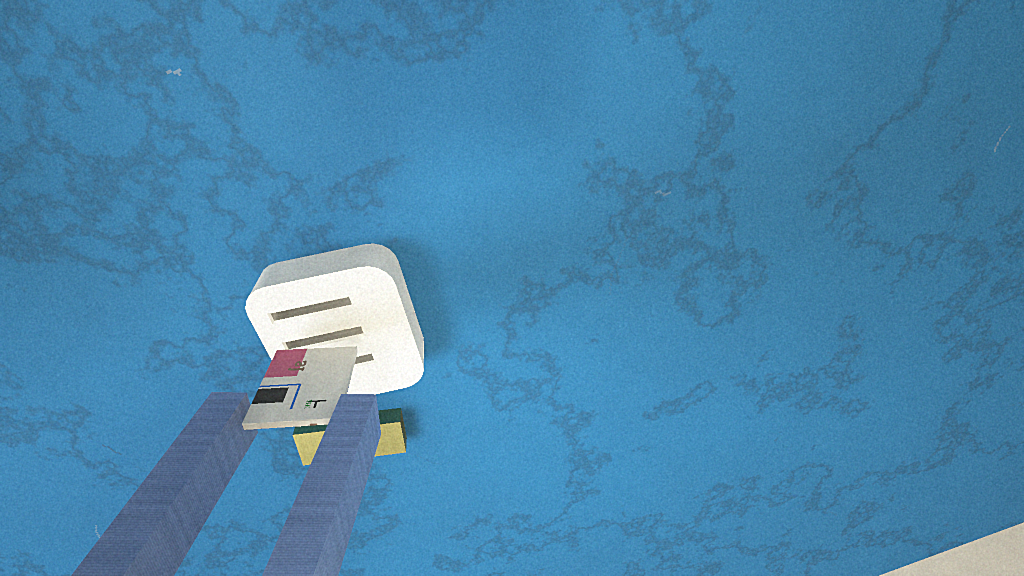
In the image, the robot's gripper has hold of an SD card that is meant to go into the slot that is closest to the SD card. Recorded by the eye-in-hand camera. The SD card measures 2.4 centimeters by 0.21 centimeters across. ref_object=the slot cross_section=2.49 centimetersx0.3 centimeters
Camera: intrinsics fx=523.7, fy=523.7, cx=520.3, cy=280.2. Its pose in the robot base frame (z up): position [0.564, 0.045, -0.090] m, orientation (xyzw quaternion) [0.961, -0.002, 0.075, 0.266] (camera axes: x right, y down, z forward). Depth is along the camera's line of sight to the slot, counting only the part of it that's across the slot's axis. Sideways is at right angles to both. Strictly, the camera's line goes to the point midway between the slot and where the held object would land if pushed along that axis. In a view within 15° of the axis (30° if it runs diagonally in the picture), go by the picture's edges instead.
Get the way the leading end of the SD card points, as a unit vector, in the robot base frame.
[0.02, -0.03, -1.00]

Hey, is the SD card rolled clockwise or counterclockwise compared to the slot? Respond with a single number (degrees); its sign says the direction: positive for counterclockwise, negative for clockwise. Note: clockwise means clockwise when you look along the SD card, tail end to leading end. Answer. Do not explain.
-11

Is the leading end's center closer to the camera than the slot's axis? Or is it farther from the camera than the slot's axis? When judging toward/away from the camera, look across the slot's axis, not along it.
Closer

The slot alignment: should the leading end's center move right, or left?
Right

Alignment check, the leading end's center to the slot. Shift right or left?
Right

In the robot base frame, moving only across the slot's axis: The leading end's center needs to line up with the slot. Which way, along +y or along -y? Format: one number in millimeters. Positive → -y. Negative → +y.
2

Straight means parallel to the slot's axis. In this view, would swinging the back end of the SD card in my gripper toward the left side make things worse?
Yes

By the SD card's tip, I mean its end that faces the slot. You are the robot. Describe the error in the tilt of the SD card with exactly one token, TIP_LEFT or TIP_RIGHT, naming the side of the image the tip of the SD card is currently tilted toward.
TIP_RIGHT
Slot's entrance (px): (324, 339)
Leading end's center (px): (317, 350)
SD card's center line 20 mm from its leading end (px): (302, 393)
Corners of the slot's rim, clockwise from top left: (284, 343), (360, 327), (363, 334), (288, 350)
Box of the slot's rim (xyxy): [284, 327, 363, 350]
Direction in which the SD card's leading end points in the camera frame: [-0.12, -0.48, 0.87]
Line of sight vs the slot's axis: 38°
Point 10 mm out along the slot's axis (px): (318, 358)

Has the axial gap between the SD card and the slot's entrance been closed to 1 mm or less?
No
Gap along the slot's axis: 8 mm
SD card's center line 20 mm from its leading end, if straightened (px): (304, 394)
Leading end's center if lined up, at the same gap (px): (319, 354)
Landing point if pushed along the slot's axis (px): (322, 335)
